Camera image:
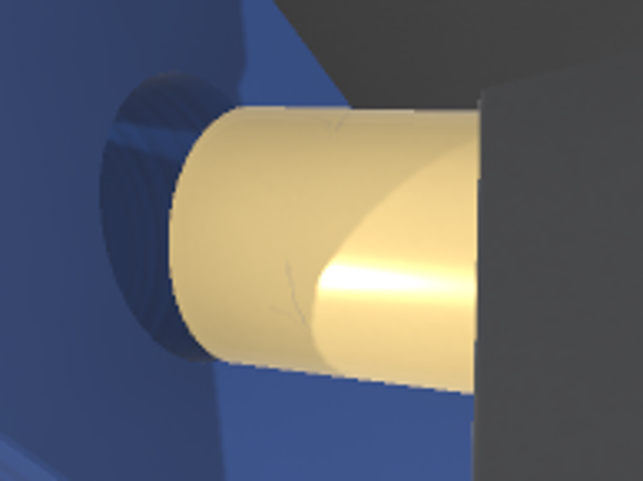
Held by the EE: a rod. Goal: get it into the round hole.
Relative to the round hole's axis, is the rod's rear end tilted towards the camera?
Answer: yes
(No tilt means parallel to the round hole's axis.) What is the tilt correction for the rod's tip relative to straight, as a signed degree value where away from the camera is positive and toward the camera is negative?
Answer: -3°
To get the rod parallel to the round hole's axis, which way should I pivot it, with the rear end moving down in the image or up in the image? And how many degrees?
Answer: 9° up
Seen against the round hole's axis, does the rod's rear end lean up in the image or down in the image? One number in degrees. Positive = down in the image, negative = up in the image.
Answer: 9
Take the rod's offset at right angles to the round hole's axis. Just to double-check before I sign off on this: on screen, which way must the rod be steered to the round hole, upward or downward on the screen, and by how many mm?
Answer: Upward, 1.9 mm
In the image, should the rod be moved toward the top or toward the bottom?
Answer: Top
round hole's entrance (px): (196, 217)
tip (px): (251, 235)
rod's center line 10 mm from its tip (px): (362, 244)
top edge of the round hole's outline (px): (176, 71)
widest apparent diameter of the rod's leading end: 257 px
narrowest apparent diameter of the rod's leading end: 152 px
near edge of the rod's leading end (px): (168, 246)
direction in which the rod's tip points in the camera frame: [-0.88, -0.09, 0.46]
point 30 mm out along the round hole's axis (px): (551, 171)
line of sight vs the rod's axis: 54°
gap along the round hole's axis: 4.9 mm
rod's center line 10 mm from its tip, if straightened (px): (364, 222)
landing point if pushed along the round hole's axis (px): (199, 242)
